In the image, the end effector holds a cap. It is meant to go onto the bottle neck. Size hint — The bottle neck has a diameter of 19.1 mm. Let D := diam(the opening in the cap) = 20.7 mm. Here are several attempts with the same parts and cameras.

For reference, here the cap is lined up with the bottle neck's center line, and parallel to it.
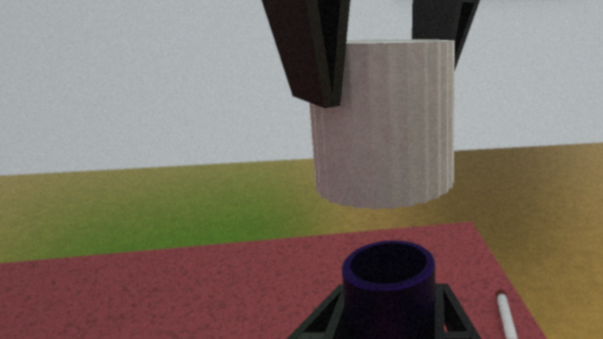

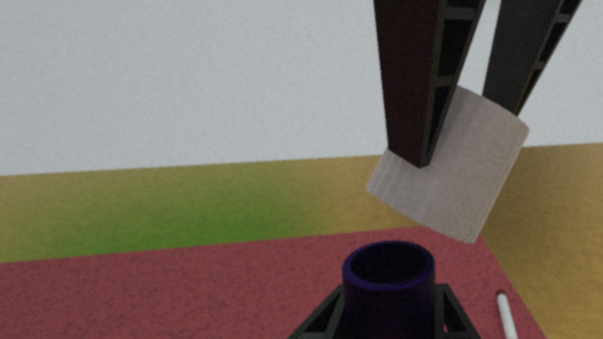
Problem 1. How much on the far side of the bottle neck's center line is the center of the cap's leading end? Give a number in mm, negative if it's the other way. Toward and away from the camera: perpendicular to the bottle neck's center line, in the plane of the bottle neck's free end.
7.1
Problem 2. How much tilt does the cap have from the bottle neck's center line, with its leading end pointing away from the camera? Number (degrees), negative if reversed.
-15
